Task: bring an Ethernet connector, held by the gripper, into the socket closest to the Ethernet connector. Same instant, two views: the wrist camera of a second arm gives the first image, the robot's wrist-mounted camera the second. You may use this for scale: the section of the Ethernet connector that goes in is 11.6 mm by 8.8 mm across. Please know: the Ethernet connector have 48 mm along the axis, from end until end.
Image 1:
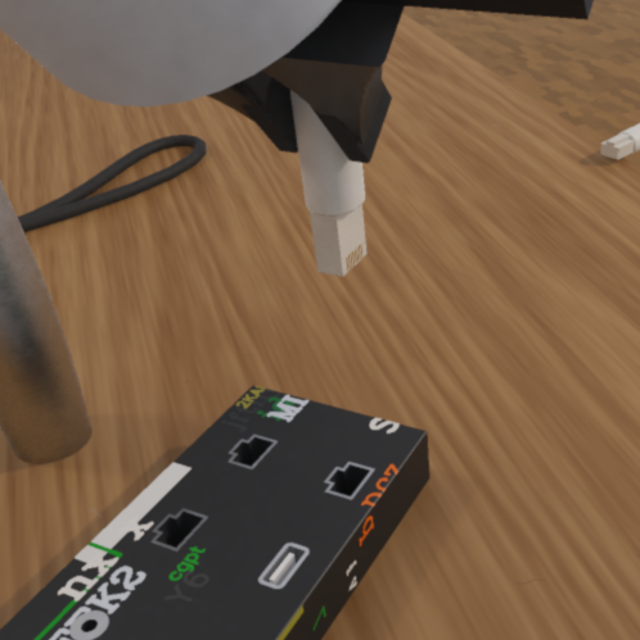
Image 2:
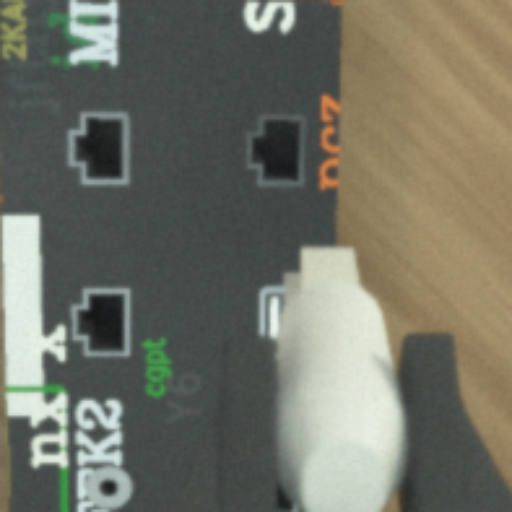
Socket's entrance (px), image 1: [350, 480]
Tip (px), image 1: [342, 263]
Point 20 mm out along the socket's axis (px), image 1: [343, 426]
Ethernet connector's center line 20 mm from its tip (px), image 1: [333, 182]
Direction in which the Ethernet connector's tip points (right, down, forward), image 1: [0.03, 0.80, 0.60]
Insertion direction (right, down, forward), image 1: [0.03, 0.80, 0.60]
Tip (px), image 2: [327, 290]
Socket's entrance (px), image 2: [281, 150]
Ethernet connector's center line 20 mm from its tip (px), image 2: [332, 353]
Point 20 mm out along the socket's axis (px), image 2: [280, 177]
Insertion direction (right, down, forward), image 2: [-0.07, -0.18, 0.98]
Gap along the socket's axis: 71.7 mm
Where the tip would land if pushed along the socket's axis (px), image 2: [315, 156]
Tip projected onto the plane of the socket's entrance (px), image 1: [368, 488]
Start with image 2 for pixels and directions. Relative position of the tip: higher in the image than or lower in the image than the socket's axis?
Lower
